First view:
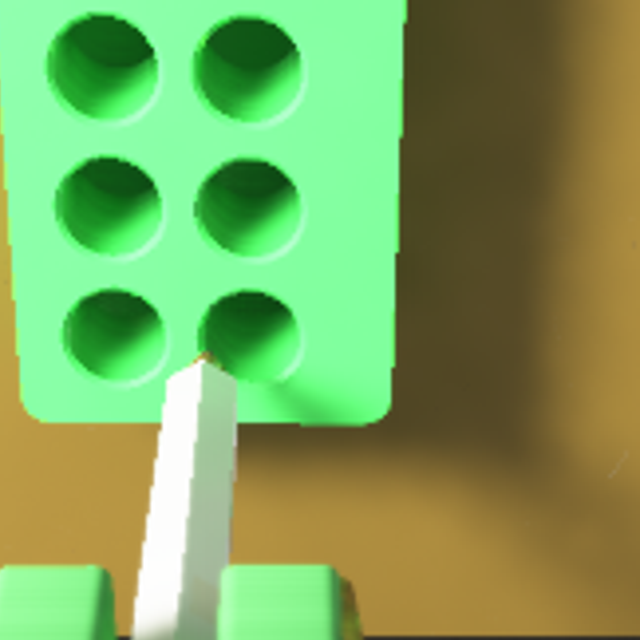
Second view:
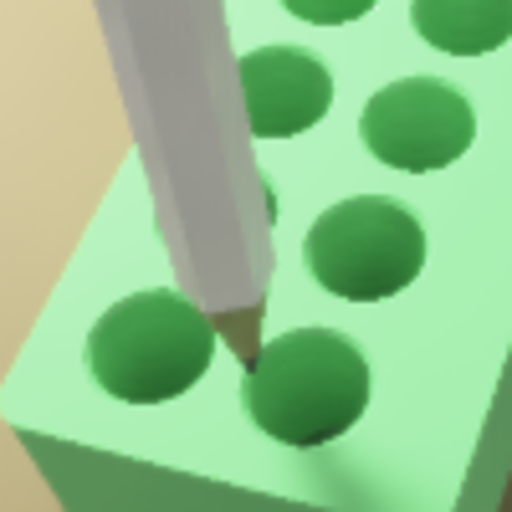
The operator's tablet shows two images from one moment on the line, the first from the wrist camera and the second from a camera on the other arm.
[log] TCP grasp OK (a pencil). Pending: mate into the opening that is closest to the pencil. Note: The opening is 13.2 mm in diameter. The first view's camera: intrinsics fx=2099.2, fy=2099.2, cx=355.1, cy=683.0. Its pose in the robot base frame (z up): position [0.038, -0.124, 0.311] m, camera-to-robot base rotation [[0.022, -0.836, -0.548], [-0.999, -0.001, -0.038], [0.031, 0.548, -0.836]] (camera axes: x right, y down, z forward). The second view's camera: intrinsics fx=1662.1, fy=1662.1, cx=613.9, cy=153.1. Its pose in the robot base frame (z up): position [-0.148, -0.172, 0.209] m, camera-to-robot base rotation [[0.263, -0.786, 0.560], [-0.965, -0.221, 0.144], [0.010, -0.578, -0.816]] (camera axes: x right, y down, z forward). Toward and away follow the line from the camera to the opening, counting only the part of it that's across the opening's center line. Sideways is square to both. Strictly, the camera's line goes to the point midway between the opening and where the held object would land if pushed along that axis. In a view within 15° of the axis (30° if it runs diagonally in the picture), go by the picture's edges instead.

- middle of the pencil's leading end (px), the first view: (207, 352)
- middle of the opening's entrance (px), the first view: (251, 339)
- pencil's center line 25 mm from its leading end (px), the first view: (201, 420)
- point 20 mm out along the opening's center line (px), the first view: (249, 405)
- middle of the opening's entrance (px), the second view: (309, 386)
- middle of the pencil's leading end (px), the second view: (251, 371)
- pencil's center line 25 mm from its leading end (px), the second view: (215, 224)
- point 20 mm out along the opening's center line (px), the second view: (280, 290)
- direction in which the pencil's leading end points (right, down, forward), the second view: [-0.03, 0.65, 0.76]
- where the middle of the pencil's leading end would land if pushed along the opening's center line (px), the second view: (254, 380)
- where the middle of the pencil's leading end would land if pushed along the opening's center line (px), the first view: (208, 345)

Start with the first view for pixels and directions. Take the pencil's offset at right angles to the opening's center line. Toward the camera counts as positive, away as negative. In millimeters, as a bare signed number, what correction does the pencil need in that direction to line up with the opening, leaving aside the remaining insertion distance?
1

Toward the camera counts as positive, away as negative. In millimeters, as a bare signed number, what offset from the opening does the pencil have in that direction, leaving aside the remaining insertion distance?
-1

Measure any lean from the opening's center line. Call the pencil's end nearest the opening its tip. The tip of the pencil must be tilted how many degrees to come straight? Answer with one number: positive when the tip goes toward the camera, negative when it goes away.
+5°

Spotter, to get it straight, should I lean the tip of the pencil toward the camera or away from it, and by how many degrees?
Toward the camera, 5°

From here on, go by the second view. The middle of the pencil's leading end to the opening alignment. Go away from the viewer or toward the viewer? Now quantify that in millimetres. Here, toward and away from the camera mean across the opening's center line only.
3 mm toward
